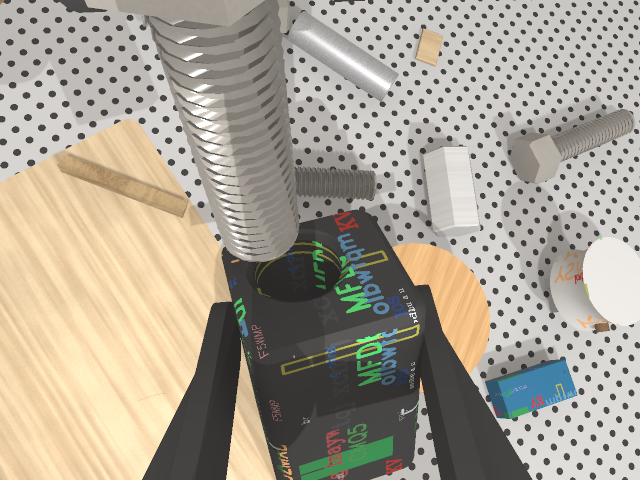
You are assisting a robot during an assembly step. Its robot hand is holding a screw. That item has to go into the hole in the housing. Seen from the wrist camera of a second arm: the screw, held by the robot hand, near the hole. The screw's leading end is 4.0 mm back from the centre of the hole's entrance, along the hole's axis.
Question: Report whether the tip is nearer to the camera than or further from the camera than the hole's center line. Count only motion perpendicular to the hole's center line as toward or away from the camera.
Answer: further
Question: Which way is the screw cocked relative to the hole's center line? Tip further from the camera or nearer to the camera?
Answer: further
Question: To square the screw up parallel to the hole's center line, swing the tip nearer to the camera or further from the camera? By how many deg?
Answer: 20° nearer
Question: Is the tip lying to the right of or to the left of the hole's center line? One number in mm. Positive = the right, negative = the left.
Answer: -7.6
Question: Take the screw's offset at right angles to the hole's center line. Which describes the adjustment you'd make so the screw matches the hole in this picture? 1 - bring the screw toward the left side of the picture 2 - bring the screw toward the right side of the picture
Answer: 2
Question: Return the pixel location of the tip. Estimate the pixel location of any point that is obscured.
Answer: x=260, y=228
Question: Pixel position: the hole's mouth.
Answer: x=297, y=263
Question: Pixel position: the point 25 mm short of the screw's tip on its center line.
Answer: x=247, y=169
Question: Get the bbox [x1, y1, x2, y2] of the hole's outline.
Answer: [253, 234, 341, 296]
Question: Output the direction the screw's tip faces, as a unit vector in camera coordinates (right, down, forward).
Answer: [0.02, 0.49, 0.87]
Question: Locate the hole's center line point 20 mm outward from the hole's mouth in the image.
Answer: x=289, y=197
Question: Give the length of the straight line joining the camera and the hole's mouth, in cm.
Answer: 14.4 cm
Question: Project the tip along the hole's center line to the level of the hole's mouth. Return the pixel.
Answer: x=262, y=240
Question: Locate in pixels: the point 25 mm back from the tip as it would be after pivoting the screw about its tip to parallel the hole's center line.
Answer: x=245, y=142
